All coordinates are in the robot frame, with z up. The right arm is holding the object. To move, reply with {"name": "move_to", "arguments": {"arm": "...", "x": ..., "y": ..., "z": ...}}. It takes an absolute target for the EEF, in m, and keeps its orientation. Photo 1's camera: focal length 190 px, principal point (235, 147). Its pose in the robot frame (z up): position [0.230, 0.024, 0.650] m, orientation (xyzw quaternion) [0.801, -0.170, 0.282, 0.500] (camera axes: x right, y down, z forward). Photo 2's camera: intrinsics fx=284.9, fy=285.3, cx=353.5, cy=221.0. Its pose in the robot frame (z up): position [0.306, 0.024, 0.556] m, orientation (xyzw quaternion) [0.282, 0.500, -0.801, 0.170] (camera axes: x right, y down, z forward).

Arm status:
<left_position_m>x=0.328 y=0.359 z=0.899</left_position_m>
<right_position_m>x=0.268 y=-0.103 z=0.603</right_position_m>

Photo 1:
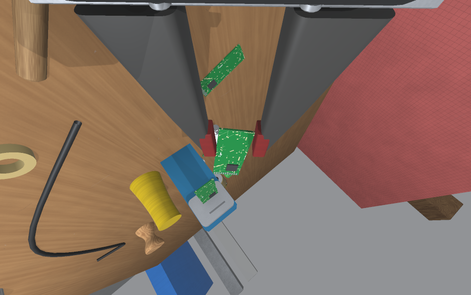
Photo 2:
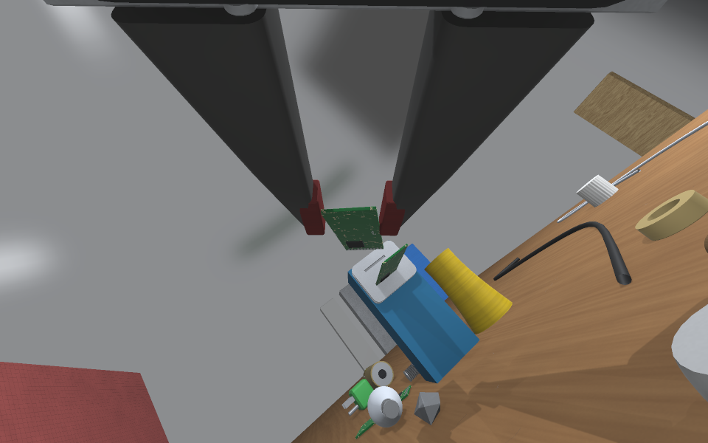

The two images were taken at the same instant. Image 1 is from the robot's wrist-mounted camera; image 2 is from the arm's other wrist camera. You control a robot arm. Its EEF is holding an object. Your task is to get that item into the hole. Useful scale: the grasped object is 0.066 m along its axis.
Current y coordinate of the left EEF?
0.359 m
